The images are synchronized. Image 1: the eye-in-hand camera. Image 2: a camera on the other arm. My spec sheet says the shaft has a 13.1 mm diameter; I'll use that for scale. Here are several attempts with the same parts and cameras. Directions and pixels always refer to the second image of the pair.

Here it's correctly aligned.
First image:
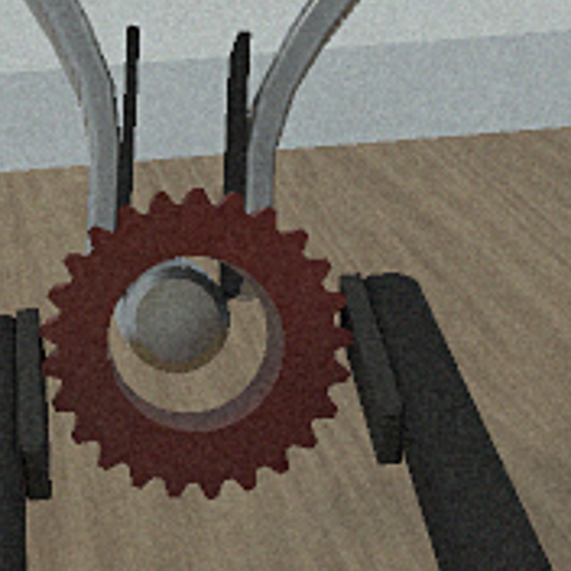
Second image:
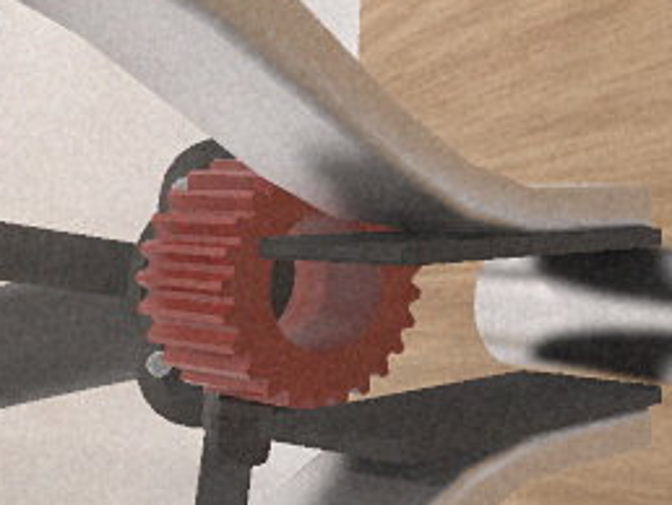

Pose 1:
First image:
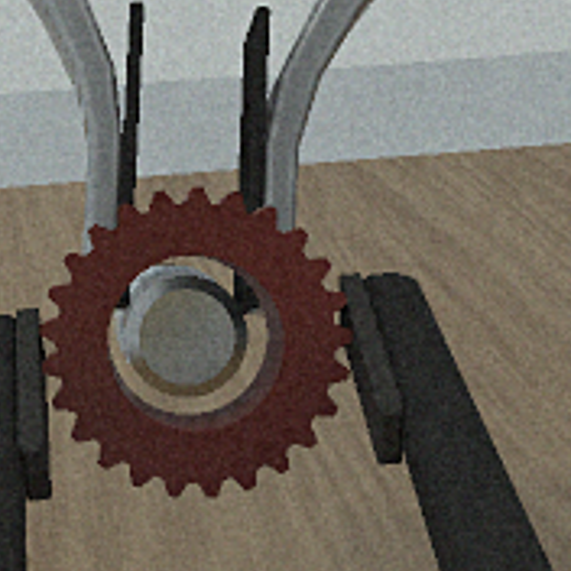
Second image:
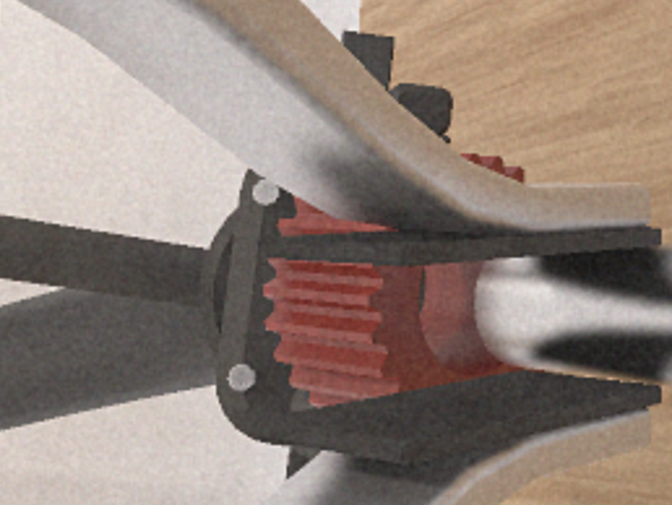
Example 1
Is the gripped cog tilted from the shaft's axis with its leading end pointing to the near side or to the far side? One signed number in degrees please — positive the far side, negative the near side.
0
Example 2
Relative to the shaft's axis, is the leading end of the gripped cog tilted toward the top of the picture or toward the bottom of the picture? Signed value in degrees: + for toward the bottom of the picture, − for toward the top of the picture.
0
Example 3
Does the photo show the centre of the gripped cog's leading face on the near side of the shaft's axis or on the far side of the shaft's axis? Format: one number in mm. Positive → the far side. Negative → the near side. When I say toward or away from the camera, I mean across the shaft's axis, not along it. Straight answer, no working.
-0.4
